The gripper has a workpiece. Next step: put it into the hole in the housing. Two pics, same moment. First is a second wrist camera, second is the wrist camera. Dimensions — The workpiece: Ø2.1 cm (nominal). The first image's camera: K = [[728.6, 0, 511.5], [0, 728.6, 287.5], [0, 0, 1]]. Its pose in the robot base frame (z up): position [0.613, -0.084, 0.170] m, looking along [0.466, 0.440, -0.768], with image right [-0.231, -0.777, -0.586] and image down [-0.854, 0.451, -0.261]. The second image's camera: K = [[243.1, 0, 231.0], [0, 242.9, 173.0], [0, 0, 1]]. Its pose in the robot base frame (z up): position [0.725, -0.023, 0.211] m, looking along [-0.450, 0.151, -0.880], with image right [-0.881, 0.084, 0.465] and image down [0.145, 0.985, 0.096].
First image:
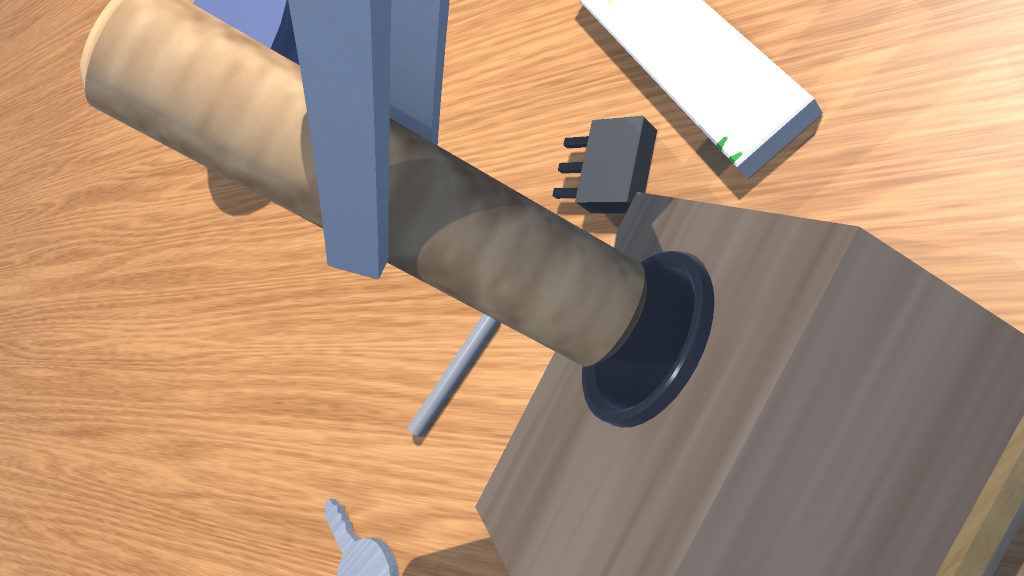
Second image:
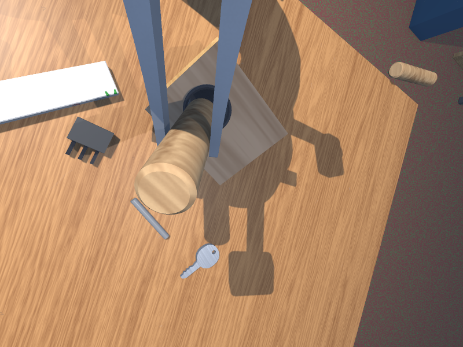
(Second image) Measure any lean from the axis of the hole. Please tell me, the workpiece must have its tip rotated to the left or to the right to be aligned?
To the left.
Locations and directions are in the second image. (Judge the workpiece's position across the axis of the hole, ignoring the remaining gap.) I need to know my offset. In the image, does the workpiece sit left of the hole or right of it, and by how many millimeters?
Left of it, 3.4 mm
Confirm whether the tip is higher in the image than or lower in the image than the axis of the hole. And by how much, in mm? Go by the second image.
1.5 mm lower
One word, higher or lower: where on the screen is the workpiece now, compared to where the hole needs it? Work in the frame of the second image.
lower
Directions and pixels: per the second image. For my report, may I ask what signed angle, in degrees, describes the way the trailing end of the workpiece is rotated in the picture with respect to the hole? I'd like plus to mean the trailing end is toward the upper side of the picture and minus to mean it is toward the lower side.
-3°
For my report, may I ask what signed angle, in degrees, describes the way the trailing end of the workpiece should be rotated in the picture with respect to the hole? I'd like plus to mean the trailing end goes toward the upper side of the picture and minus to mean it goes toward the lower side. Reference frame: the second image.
+3°
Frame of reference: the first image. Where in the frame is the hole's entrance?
(635, 333)
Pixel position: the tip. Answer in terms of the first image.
(618, 318)
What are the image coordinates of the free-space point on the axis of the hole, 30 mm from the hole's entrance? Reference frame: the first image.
(488, 260)
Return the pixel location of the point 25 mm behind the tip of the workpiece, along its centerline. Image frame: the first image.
(497, 251)
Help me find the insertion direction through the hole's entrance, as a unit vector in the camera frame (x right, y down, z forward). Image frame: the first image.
[0.84, 0.41, 0.35]
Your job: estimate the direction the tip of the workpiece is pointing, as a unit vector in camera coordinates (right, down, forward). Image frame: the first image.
[0.86, 0.47, 0.22]
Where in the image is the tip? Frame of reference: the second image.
(202, 113)
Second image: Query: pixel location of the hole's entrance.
(207, 110)
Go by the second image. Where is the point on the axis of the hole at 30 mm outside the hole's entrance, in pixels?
(207, 122)
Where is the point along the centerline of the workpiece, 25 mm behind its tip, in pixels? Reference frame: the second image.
(196, 126)
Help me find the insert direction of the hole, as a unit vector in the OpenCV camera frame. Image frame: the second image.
[-0.09, -0.45, 0.89]
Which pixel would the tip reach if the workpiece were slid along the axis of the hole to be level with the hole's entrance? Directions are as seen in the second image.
(202, 113)
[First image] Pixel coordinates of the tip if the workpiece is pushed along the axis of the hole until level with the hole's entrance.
(628, 323)
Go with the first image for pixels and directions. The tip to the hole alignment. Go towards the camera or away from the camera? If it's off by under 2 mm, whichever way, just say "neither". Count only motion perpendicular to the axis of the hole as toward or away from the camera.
towards
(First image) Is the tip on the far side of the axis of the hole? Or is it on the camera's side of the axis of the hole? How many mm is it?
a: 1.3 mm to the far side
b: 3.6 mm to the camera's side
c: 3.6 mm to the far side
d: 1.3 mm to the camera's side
c
